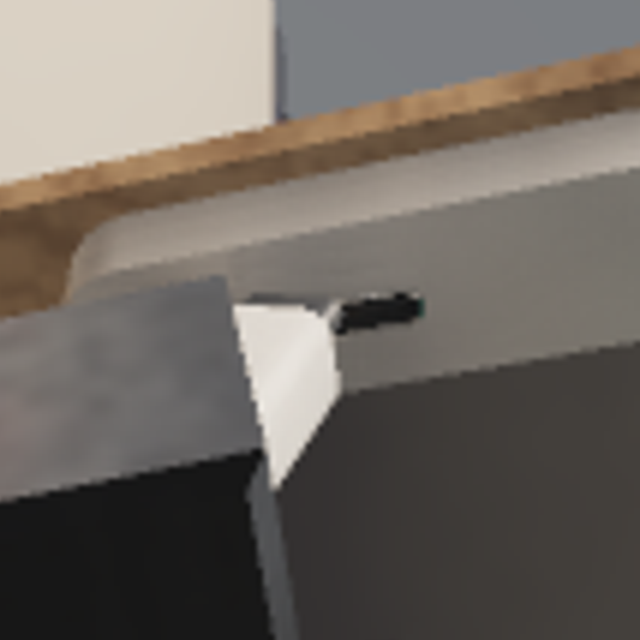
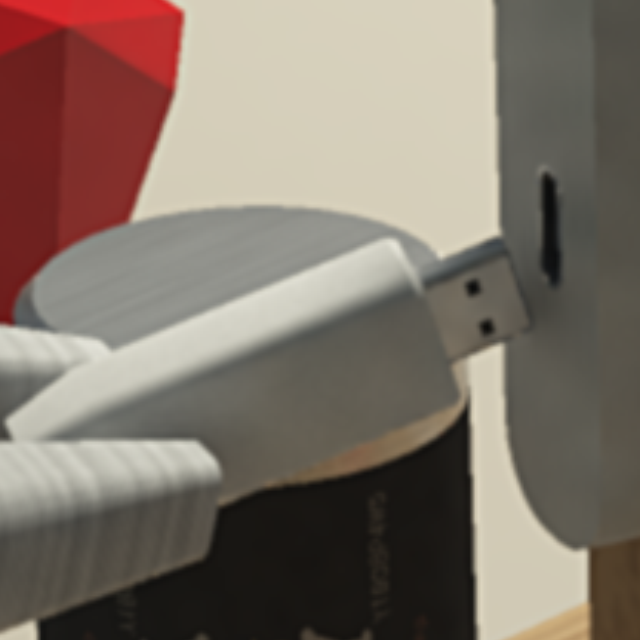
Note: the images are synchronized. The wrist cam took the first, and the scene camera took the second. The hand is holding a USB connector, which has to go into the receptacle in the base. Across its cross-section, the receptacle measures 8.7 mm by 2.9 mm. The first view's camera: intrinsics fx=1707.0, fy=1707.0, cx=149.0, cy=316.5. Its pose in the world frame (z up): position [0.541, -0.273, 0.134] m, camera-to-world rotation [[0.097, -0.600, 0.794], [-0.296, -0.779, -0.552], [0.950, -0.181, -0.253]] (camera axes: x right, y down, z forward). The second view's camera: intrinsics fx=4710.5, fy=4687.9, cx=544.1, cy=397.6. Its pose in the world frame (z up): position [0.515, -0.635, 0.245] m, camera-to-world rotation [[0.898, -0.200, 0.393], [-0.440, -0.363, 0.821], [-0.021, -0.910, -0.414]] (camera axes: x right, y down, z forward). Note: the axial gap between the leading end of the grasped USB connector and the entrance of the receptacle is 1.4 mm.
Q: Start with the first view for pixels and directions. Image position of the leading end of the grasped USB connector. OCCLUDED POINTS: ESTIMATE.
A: (294, 307)

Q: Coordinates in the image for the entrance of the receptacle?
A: (365, 314)

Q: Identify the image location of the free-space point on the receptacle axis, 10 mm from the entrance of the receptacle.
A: (366, 394)

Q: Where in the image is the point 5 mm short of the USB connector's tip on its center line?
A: (271, 338)

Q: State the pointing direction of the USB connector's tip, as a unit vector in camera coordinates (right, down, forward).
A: [0.42, -0.48, 0.77]

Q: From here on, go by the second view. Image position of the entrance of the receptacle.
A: (550, 227)

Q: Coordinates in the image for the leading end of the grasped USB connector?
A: (517, 281)

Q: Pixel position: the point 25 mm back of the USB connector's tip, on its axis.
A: (199, 415)

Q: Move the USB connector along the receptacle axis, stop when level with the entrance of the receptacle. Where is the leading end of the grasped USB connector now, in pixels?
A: (534, 278)

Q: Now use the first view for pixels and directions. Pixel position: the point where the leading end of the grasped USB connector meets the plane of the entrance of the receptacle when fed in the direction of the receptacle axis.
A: (295, 297)

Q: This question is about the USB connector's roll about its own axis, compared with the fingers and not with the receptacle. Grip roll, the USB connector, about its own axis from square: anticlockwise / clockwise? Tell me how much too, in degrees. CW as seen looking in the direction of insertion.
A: Anticlockwise, 6°

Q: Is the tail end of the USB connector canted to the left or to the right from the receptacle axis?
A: Left

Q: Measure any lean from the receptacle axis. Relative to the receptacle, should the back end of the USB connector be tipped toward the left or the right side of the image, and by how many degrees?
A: Toward the right side, 19 degrees

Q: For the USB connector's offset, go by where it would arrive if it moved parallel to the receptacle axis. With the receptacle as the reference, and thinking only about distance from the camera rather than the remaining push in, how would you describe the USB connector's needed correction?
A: Further from the camera

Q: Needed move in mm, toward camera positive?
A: -1.6 mm

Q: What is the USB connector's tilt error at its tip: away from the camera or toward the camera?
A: The tip is off by 6° away from the camera.

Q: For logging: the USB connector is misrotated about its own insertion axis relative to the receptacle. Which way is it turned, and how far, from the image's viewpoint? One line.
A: clockwise 5 degrees

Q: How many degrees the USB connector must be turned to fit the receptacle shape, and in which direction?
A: 5° counterclockwise

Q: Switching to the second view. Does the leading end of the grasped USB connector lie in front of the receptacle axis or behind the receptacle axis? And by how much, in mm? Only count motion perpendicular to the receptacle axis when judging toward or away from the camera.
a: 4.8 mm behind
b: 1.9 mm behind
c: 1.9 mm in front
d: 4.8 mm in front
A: a

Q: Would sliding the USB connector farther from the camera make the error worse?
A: Yes
